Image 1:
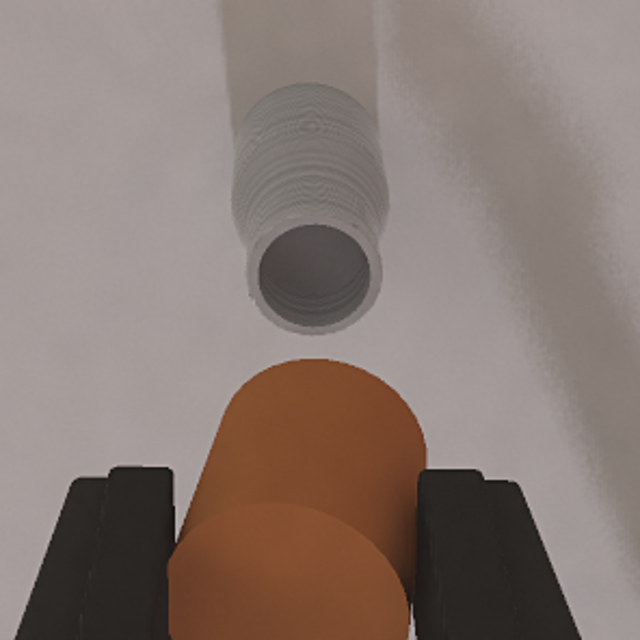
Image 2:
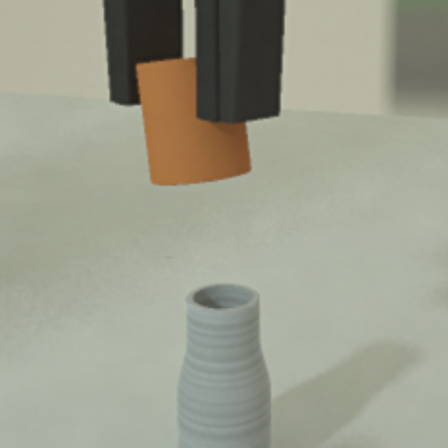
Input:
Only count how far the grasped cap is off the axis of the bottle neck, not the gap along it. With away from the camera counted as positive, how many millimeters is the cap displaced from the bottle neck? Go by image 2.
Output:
-4 mm
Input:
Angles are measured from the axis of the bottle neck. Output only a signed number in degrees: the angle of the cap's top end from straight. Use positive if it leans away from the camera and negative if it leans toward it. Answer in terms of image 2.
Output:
7
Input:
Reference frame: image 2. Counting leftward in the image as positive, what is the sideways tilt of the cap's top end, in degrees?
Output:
6°
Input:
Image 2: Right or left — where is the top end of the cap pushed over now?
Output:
It is pushed over to the left.
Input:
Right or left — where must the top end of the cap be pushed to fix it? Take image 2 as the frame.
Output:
It must be pushed to the right.
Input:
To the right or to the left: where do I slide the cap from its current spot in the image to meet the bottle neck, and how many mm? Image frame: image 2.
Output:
To the right, 5 mm
